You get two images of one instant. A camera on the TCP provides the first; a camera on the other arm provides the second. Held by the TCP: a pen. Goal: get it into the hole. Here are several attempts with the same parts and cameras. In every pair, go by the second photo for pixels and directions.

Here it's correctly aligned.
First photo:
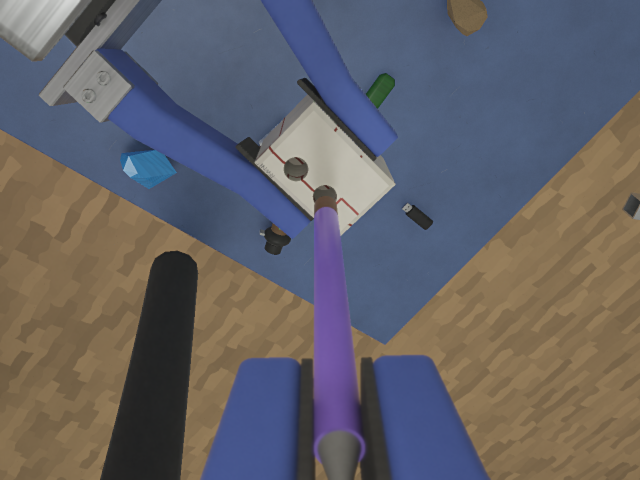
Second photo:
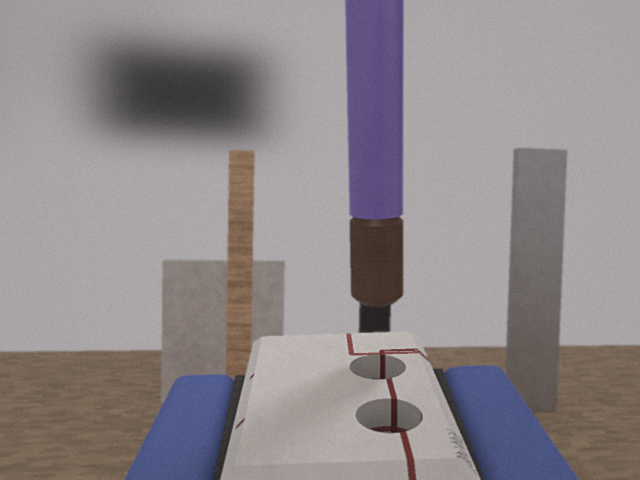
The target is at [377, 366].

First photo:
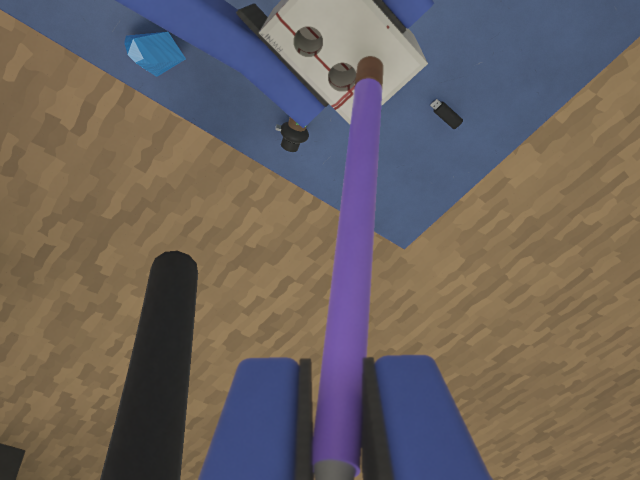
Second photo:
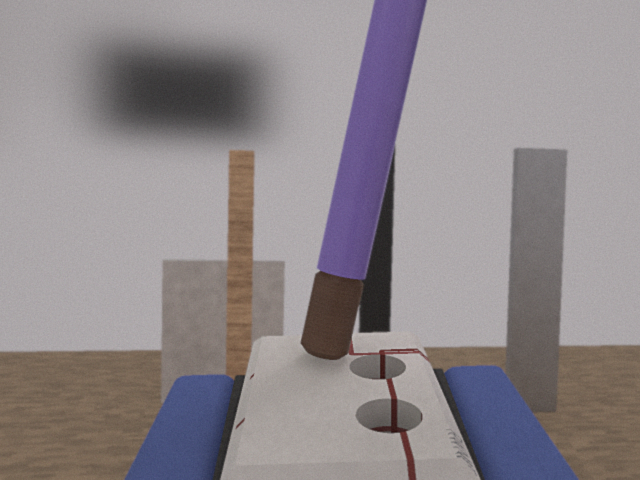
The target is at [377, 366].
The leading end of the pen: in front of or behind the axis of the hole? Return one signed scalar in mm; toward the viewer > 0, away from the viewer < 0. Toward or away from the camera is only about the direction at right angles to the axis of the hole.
-2.7
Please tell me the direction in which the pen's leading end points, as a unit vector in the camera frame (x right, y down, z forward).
[-0.21, 0.97, 0.09]
